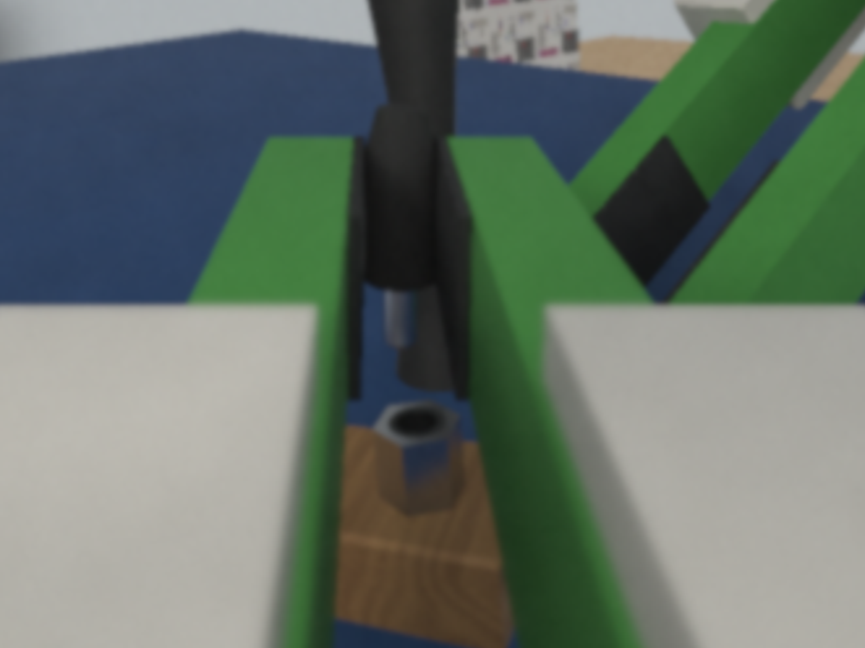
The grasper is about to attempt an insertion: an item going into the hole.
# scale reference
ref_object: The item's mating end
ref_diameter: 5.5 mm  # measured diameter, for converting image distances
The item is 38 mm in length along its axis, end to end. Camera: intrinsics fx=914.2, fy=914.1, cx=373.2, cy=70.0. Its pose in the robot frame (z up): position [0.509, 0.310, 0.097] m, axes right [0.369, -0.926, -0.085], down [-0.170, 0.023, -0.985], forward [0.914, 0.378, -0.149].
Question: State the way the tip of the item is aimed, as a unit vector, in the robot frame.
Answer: [-0.02, 0.08, -1.00]
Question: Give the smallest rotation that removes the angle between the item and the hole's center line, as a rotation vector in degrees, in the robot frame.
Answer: [-5, -1, 0]
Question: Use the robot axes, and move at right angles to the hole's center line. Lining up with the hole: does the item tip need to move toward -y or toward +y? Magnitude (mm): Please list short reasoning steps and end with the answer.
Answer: Move to the right ≈ 1.6 mm, along [0.37, -0.93, 0.00]
Move away from the viewer ≈ -11.3 mm, along [0.93, 0.37, 0.00]
y: 1.6 × -0.93 + -11.3 × 0.37 = -5.7 mm
Answer: -y, 5.7 mm
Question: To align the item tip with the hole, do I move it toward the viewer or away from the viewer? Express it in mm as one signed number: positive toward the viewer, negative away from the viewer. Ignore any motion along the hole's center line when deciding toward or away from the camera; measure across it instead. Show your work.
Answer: Tip at x=399, y=343, hole at x=416, y=421
Gap along the axis ≈ 7.2 mm
Pushed straight in, it lands at x=403, y=385
Its miss has a component of 37.1 px away from the viewer
Scale that way ≈ 3.29 px/mm
Offset = 37.1 / 3.29 = 11.3 mm
Answer: 11.3
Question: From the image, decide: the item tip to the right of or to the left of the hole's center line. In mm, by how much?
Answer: Left, 1.6 mm
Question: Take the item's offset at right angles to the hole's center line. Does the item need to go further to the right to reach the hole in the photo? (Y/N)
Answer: Y
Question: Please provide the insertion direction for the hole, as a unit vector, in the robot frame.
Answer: [0.00, 0.00, -1.00]
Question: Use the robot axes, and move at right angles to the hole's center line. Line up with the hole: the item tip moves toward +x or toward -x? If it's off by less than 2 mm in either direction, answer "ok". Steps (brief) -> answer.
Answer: Move to the right ≈ 1.6 mm, along [0.37, -0.93, 0.00]
Move away from the viewer ≈ -11.3 mm, along [0.93, 0.37, 0.00]
x: 1.6 × 0.37 + -11.3 × 0.93 = -9.9 mm
Answer: -x
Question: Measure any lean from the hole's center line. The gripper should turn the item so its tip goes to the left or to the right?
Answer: So the tip goes to the right.
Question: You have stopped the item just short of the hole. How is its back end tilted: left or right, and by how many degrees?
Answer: Right, 5°
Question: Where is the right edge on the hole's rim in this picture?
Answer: x=437, y=420
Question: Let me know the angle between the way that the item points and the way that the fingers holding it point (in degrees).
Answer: 90 degrees
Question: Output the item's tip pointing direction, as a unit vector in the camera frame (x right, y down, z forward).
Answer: [0.00, 0.99, 0.16]
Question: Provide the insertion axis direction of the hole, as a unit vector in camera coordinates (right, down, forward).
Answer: [0.08, 0.99, 0.15]
